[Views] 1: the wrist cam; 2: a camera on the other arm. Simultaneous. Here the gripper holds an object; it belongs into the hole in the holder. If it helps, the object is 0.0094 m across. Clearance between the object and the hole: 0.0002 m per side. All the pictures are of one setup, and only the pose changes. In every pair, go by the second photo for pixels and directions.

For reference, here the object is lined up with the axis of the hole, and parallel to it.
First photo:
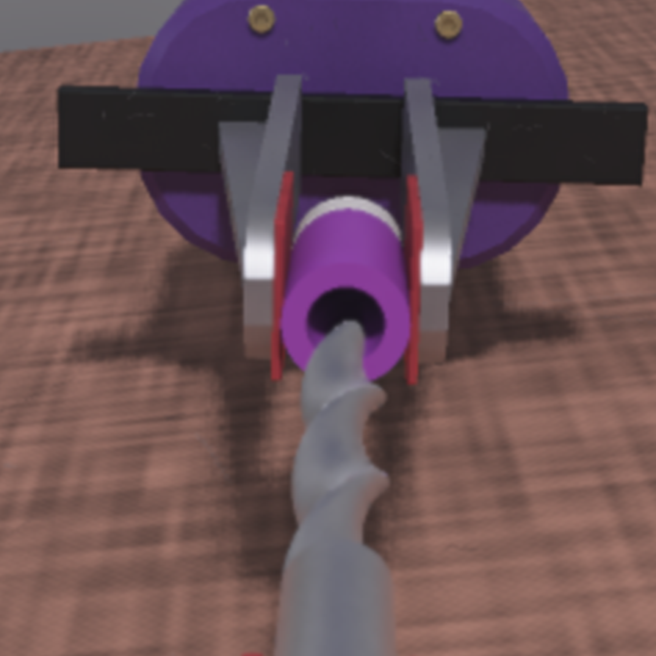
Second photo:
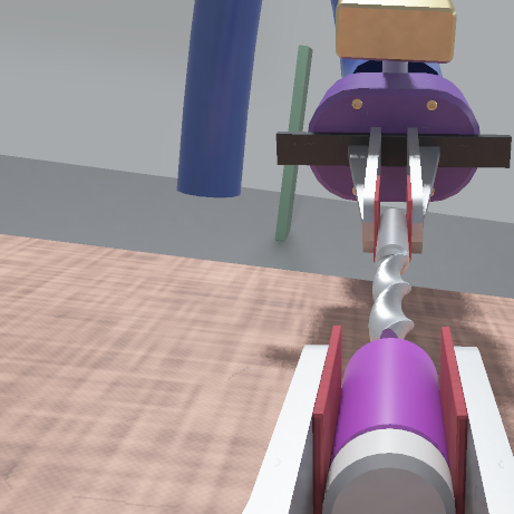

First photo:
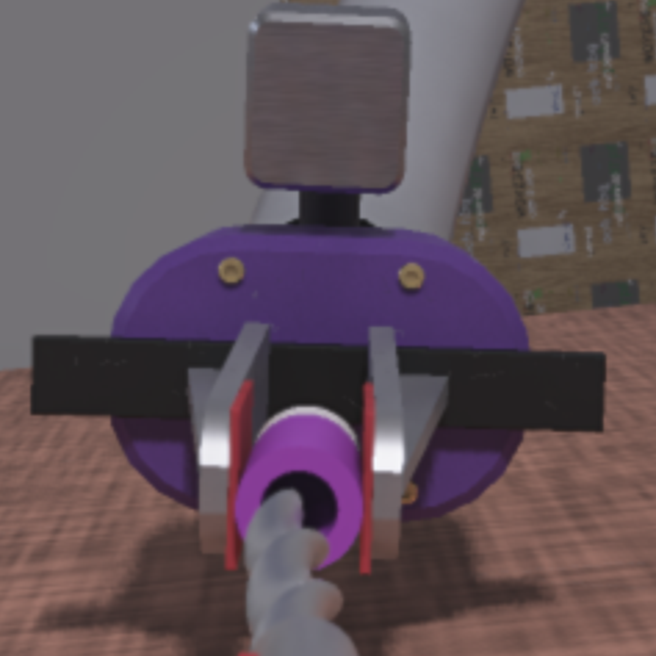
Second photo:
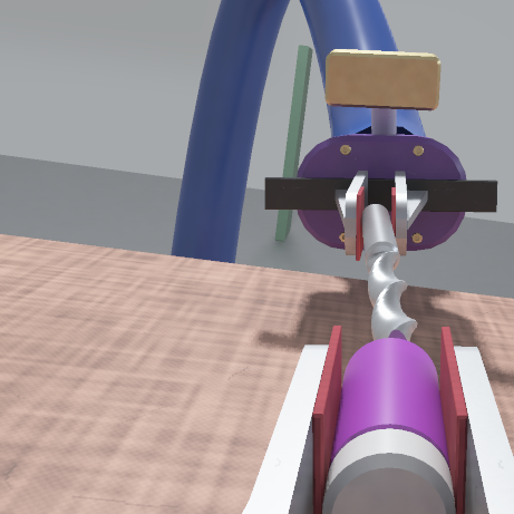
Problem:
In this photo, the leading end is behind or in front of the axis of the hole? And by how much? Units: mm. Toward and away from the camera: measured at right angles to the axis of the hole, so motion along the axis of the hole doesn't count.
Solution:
In front, 0.2 mm

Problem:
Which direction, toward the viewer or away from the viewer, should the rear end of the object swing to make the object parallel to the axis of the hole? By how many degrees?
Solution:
Away, 1°
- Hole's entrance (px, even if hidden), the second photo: (390, 382)

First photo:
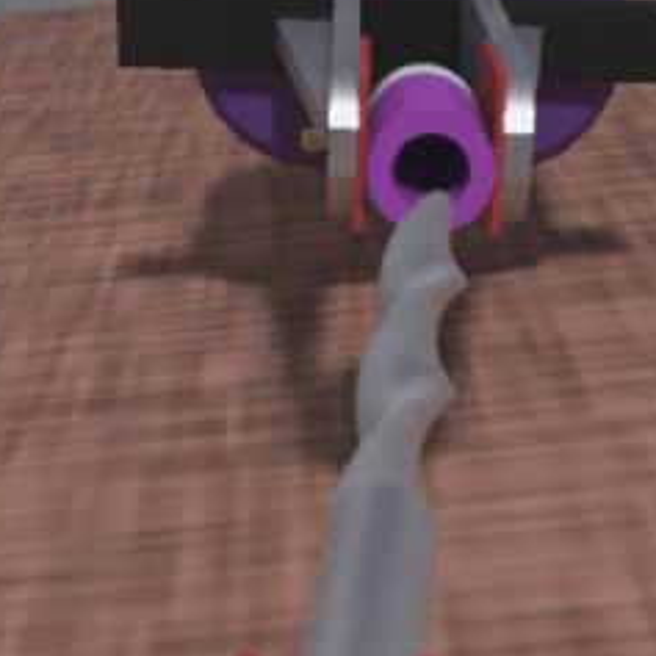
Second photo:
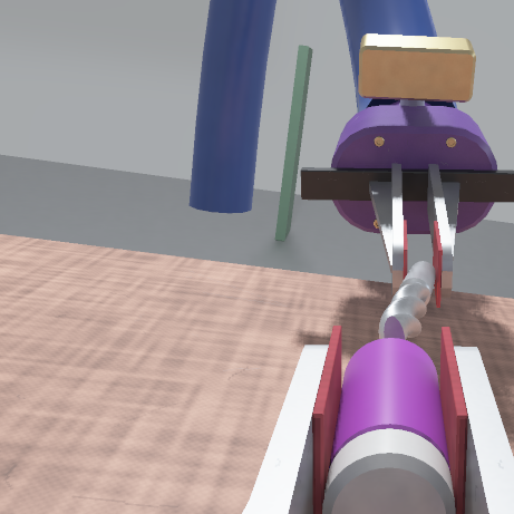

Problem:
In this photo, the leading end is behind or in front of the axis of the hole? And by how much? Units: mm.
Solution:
Behind, 1.5 mm

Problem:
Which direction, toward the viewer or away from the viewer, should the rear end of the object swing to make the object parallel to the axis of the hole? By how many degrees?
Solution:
Toward, 10°
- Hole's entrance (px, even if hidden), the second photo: (390, 382)

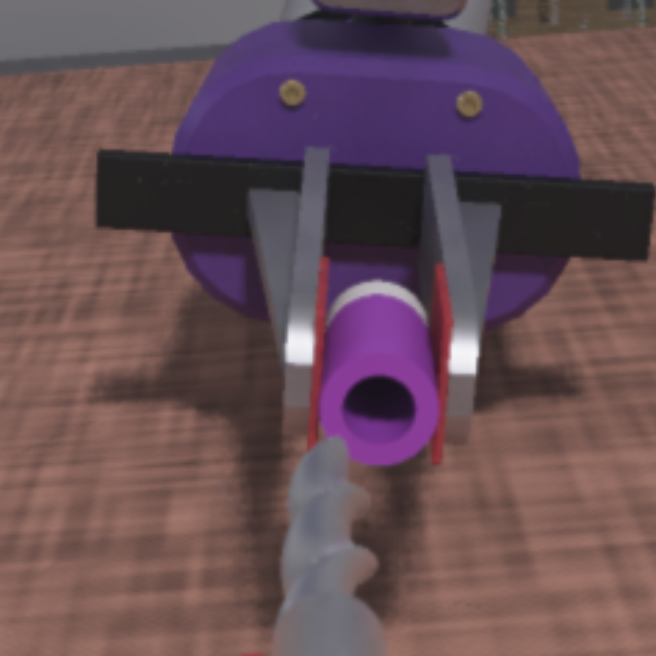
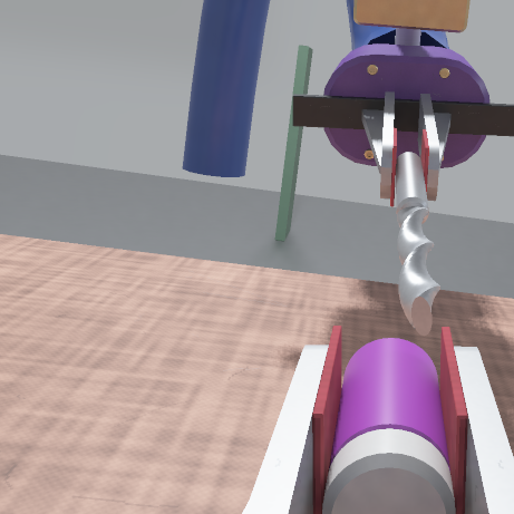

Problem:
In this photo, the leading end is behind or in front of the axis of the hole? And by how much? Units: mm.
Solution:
In front, 1.2 mm

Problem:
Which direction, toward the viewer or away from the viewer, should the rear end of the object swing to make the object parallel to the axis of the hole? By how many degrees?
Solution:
Away, 9°
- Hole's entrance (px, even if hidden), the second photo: (390, 382)

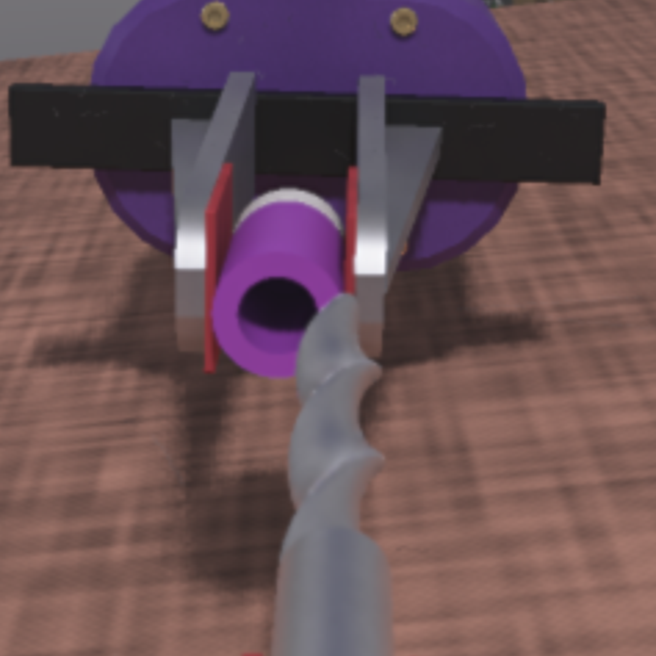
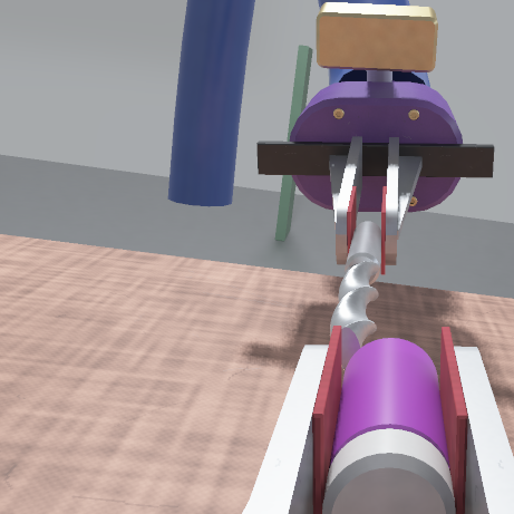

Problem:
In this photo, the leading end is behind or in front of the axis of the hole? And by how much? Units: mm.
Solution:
In front, 0.8 mm

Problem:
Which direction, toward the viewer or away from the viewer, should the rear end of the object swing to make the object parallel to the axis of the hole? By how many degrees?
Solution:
Toward, 3°
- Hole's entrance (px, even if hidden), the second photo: (390, 382)

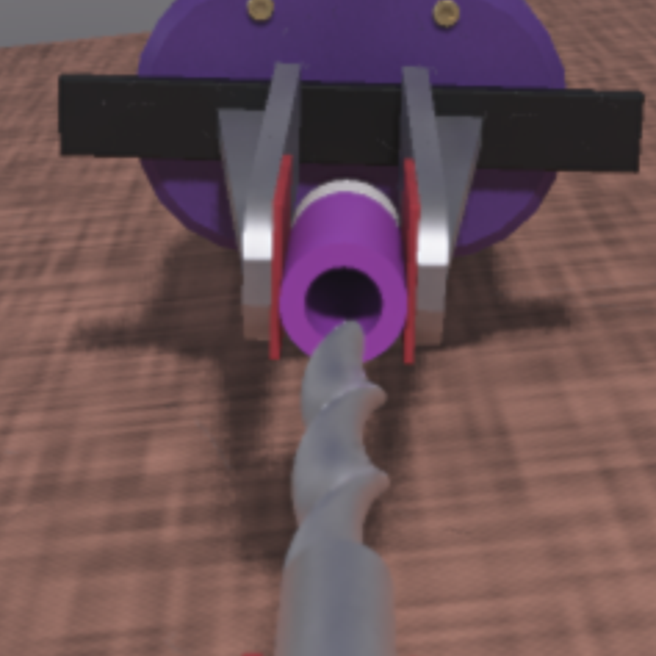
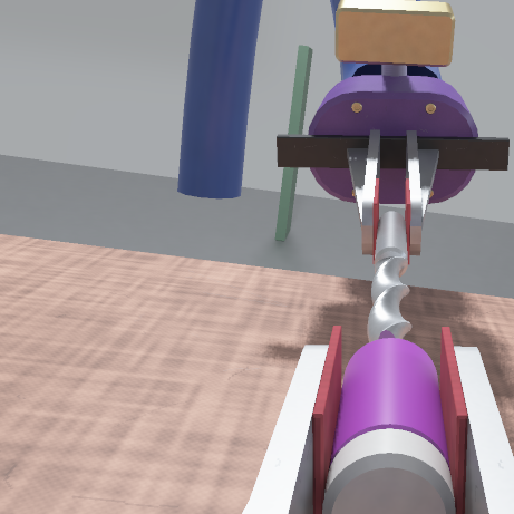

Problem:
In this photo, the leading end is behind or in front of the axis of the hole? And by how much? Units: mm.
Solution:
Behind, 1.6 mm

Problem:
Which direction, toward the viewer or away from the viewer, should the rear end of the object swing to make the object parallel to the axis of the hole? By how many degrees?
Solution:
0°
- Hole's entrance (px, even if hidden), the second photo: (390, 382)
